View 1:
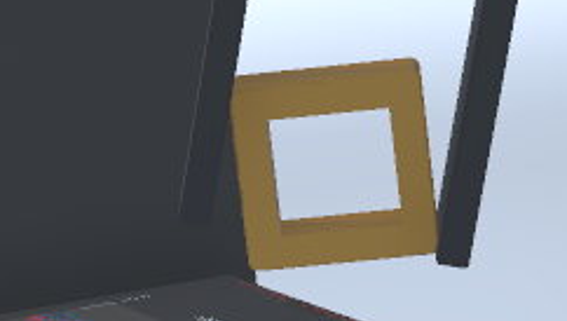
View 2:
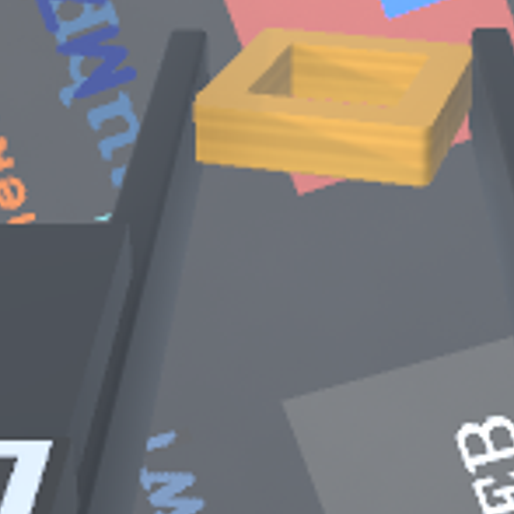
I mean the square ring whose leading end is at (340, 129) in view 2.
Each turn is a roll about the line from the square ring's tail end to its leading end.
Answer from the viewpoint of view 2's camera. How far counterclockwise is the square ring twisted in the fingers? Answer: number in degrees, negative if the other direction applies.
-16

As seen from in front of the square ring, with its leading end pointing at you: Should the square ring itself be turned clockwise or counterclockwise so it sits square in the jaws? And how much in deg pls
clockwise, 16°
